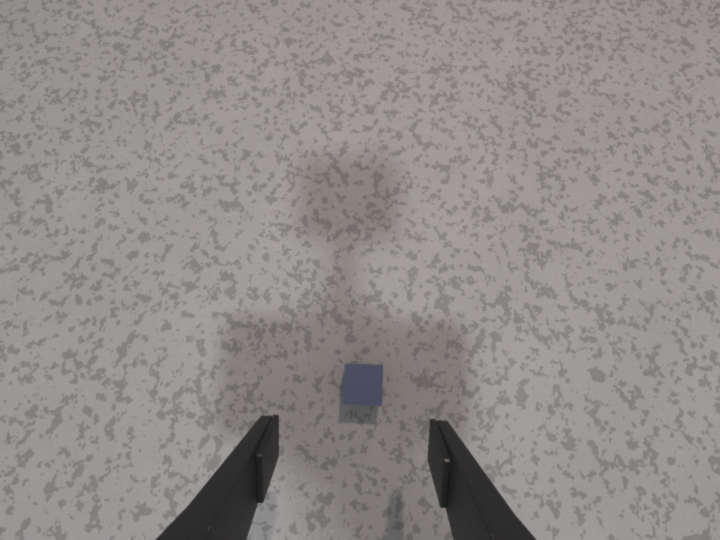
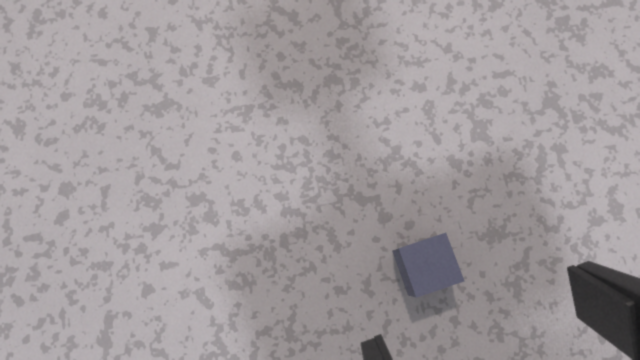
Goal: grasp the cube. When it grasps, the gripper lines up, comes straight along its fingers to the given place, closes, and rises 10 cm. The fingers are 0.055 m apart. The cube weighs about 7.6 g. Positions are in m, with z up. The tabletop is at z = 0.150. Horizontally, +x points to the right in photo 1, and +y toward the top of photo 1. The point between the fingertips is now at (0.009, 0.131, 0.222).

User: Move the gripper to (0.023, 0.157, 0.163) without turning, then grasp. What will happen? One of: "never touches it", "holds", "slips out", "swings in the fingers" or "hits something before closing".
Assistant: holds

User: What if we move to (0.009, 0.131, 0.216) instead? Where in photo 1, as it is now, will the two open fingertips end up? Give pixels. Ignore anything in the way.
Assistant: (283, 432) and (425, 436)

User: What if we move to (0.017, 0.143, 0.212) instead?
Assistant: (305, 397) and (441, 401)
